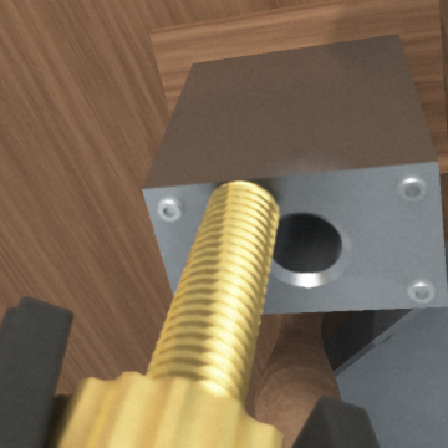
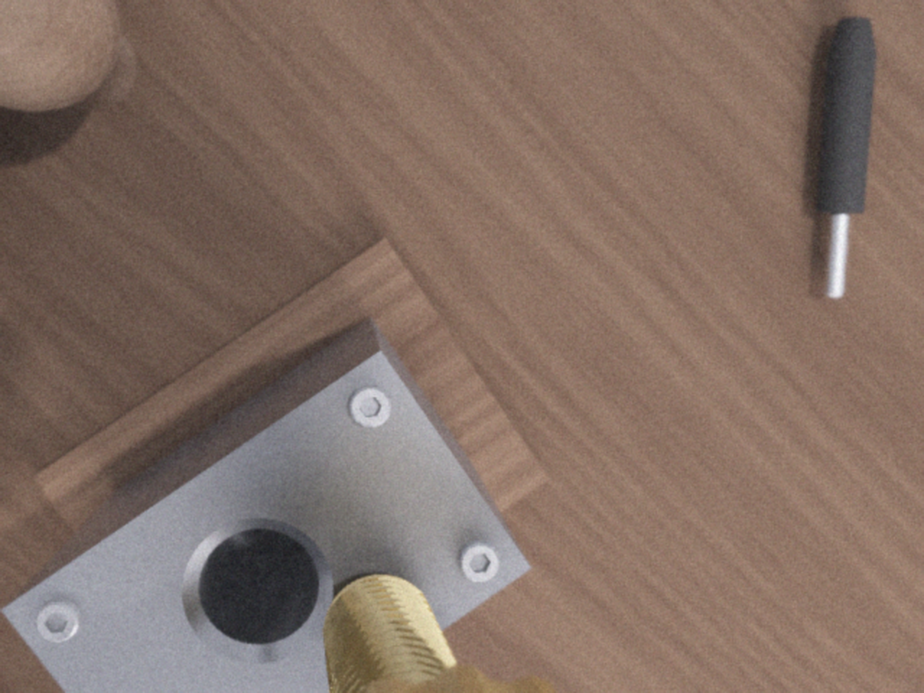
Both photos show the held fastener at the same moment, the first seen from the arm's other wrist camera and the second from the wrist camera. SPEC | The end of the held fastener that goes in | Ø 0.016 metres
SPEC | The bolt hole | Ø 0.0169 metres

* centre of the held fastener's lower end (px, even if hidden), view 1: (243, 210)
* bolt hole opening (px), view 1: (303, 250)
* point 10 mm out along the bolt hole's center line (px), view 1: (303, 280)
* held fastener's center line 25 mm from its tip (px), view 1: (222, 287)
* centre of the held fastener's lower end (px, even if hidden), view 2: (378, 627)
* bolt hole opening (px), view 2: (258, 591)
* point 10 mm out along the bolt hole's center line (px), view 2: (251, 615)
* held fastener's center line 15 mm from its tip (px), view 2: (389, 668)
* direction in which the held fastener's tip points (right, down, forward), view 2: [-0.17, -0.08, 0.98]
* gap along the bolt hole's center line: 2.2 mm
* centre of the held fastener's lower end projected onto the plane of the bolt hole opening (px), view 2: (378, 621)
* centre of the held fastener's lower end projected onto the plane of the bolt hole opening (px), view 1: (244, 204)
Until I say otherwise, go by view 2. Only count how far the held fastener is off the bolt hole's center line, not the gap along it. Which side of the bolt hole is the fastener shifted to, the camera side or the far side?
The far side, 3.4 mm.
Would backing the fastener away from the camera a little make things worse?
Yes
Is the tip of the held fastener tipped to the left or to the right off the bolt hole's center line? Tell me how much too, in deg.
4 deg left
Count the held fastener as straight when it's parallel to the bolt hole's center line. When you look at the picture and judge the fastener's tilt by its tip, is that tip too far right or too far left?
The tip is too far left.
